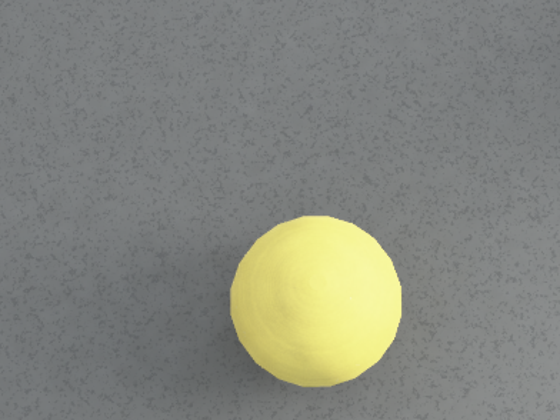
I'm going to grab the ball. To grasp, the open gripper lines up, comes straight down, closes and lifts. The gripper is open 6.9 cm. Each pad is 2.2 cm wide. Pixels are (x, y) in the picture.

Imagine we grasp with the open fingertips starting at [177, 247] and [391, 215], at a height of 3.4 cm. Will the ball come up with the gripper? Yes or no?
No
